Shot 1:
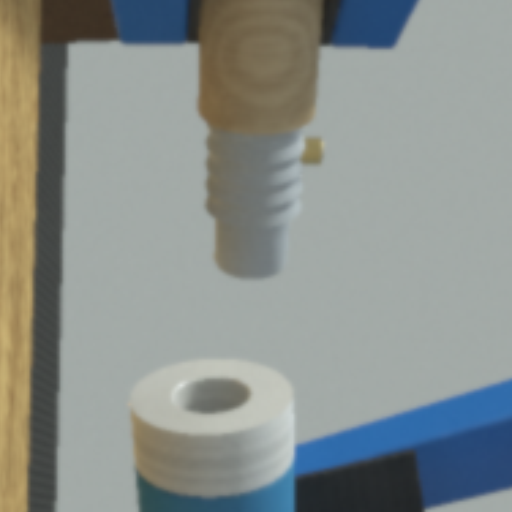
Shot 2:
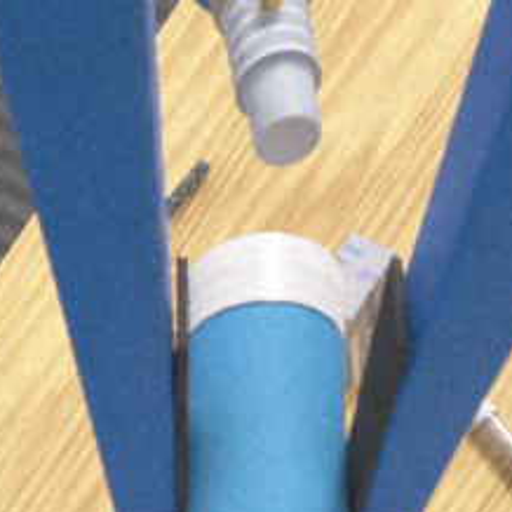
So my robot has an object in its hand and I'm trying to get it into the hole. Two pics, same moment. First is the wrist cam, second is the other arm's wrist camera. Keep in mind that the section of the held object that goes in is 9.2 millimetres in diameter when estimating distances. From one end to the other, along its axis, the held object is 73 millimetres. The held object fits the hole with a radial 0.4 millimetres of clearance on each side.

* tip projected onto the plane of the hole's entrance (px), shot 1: [254, 380]

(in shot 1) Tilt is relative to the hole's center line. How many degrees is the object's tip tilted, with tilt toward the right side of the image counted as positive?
-3°

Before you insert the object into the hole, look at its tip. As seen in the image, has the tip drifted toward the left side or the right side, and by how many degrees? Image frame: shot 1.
The left side, 3 degrees

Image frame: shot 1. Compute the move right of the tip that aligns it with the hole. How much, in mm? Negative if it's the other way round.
-5.7

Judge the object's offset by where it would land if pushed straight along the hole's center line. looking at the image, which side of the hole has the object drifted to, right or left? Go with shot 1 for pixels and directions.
right
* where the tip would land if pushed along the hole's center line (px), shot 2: [290, 258]
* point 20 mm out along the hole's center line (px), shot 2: [261, 155]
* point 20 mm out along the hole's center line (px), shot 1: [204, 249]
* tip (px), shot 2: [288, 142]
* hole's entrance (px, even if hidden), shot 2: [262, 289]
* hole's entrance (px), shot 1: [211, 394]
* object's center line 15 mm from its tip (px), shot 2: [269, 38]
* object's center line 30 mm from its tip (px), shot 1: [260, 26]

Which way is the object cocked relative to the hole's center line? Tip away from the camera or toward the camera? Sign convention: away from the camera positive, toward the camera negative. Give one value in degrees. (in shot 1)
9

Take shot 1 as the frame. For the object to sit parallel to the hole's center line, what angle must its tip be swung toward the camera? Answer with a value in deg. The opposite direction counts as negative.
9

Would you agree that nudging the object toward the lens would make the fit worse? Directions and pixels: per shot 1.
No

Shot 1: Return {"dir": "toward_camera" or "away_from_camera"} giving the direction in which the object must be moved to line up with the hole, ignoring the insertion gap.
{"dir": "toward_camera"}
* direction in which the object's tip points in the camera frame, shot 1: [-0.01, 0.80, 0.60]
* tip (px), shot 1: [250, 261]

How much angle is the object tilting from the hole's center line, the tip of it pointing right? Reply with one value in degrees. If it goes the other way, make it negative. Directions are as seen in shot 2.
9

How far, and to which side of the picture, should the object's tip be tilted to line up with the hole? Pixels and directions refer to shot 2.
9° to the left
